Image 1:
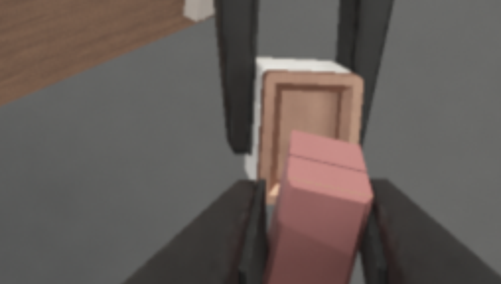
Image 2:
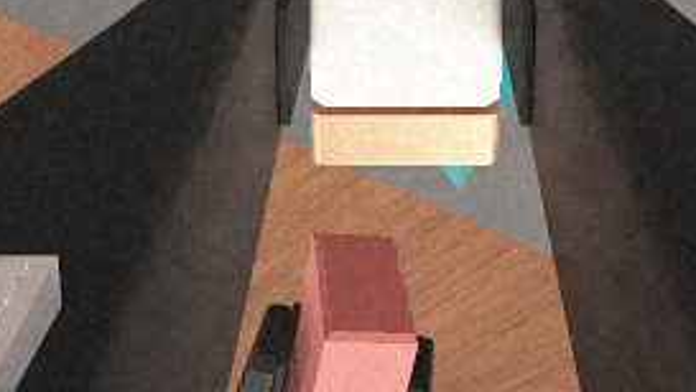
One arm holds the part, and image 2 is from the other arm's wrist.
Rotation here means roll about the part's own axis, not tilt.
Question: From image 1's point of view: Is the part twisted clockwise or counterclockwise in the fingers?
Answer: Clockwise

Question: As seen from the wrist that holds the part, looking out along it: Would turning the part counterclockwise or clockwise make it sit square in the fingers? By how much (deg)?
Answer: Counterclockwise, 14 deg

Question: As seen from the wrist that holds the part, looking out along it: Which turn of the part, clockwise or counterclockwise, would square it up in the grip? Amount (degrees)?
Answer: Counterclockwise, 14 deg

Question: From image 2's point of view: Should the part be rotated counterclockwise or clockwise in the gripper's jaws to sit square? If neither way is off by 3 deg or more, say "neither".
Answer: Clockwise
